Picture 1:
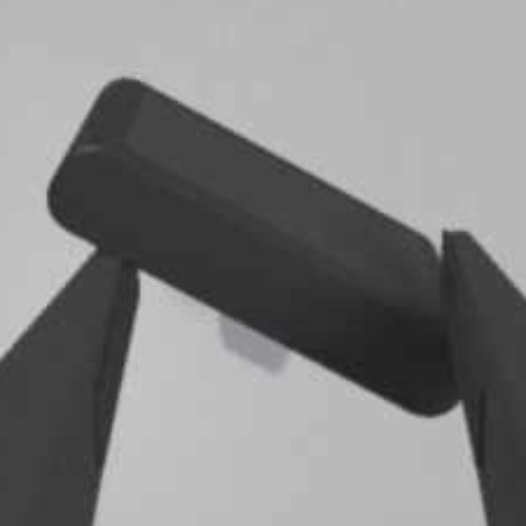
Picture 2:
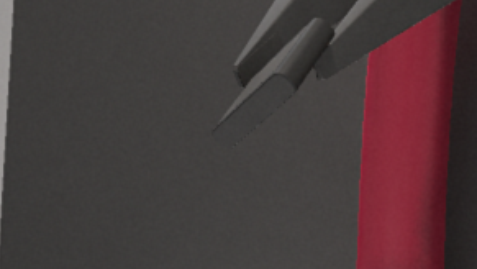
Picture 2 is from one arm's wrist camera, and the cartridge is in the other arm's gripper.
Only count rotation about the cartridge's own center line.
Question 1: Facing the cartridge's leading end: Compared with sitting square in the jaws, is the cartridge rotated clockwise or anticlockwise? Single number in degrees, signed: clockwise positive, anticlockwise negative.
-29
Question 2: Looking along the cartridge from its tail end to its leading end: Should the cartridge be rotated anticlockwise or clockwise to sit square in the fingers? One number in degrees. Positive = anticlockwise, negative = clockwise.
29
